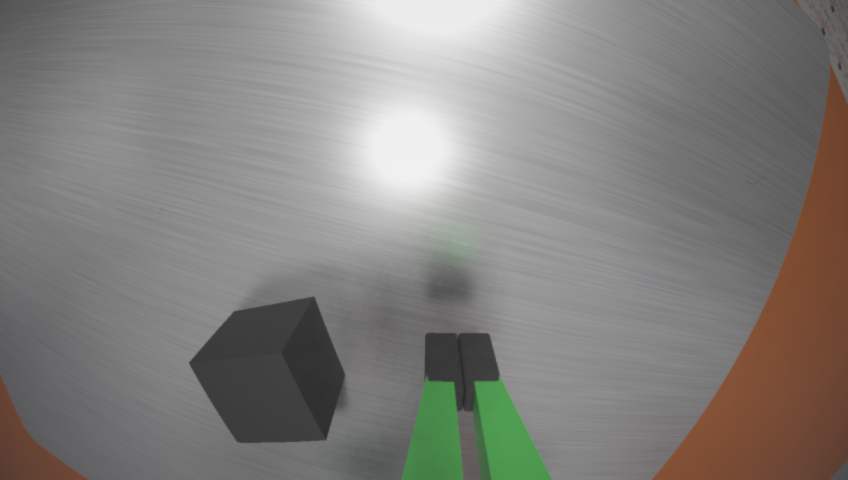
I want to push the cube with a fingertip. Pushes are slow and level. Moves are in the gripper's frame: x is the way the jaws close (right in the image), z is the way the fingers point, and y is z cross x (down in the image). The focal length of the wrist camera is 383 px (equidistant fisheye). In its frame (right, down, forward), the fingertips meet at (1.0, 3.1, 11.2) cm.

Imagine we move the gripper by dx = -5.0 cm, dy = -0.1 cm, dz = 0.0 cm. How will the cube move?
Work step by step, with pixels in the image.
The push goes from (457, 343) to (294, 334).
In the image, it goes mostly left.
The center of mass is at (273, 371).
The push's line passes above the center of mass.
Pushing left, above the center of mass, turns it counterclockwise.
Answer: It slides, and turns counterclockwise by about 25° (seen from above).

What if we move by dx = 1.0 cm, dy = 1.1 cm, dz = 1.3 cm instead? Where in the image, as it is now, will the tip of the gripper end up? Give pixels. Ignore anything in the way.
(480, 348)

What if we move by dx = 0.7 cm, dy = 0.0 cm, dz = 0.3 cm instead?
(480, 338)

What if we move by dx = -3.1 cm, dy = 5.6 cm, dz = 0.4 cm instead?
(369, 449)

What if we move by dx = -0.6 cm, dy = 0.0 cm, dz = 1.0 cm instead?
(437, 325)

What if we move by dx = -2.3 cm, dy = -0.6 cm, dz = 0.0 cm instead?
(379, 324)
